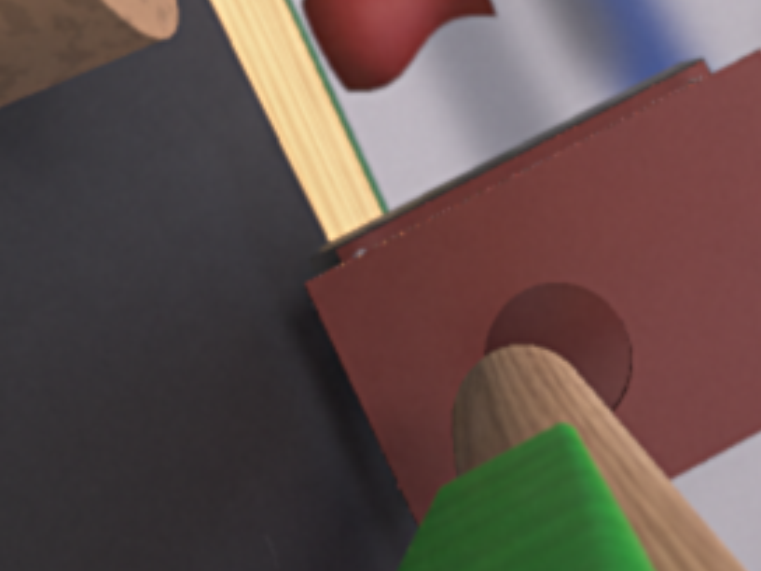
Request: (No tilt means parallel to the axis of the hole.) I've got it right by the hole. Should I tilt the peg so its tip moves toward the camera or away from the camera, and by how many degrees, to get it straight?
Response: Tip toward the camera, 6°

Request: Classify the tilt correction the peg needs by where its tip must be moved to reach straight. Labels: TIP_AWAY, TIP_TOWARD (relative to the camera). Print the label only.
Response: TIP_TOWARD

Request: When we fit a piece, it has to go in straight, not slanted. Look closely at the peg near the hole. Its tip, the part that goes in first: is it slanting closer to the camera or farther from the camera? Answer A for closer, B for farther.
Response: B

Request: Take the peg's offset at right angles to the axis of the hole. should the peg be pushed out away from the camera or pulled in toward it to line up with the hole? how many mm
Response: pulled in toward the camera, 2.1 mm

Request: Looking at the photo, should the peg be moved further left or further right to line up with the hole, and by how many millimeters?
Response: Further right, 10.1 mm
